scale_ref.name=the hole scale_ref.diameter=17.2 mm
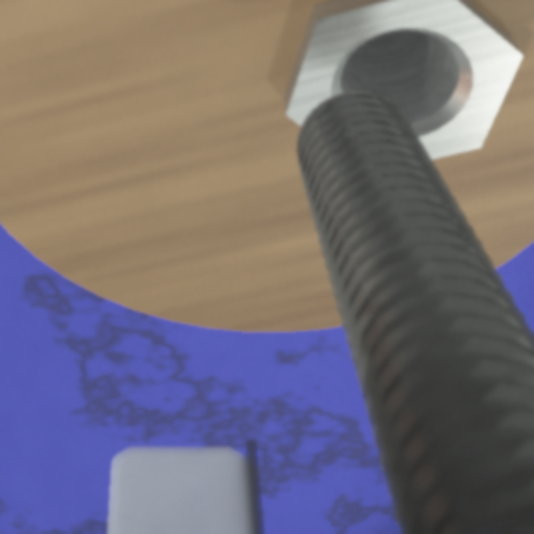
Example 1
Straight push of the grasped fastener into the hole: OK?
Not yet. Tilt the grasped fastener's rear end 5 deg left and 16 deg farther from the camera, pivoting on its leading end. Shift the grasped fastener 9 mm right and 3 mm farther from the camera. Then guide it straight in.

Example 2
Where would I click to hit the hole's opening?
(402,85)

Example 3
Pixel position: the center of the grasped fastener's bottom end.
(354,145)

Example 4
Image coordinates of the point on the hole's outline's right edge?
(461,71)

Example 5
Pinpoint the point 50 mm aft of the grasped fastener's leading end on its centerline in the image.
(481,445)

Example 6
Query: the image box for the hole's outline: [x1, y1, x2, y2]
[342, 37, 462, 132]

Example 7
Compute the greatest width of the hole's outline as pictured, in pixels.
121 px

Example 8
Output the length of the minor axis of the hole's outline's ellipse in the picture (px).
93 px

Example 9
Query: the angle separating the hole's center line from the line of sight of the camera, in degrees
41 deg

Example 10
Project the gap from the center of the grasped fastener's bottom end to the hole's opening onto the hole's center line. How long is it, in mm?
12 mm

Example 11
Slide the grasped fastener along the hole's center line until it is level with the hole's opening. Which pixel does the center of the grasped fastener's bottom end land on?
(339,84)

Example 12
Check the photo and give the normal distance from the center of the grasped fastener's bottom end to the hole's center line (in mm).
9 mm
